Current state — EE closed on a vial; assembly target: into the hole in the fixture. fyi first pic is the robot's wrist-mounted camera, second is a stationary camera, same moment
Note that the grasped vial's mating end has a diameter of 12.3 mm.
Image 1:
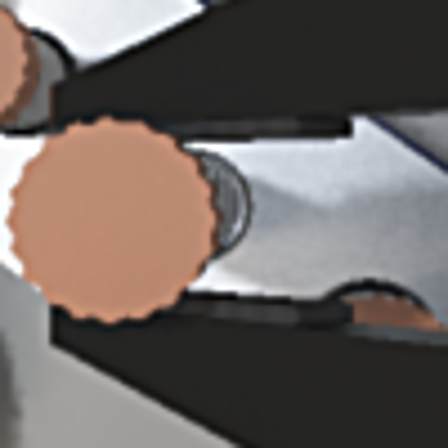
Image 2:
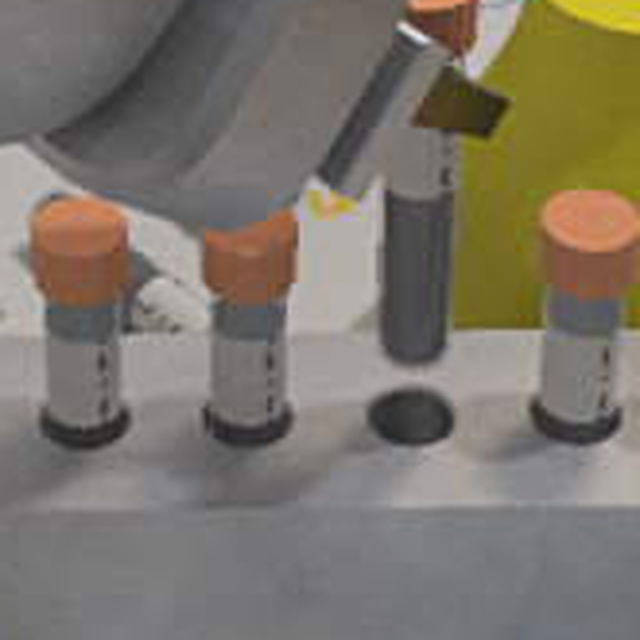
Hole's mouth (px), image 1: [188, 206]
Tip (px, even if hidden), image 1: [184, 205]
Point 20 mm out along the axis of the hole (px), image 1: [174, 209]
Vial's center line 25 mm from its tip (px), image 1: [165, 209]
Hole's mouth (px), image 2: [411, 414]
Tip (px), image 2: [412, 350]
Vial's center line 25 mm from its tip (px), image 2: [417, 228]
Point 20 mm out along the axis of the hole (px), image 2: [415, 320]
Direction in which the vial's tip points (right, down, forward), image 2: [0.04, 0.85, 0.53]
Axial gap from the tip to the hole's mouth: 14.4 mm
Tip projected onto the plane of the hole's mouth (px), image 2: [409, 417]
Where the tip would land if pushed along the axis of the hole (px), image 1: [193, 203]

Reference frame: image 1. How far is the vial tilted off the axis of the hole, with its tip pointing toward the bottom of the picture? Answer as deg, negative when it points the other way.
0

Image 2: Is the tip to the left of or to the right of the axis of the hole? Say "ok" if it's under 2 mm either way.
ok
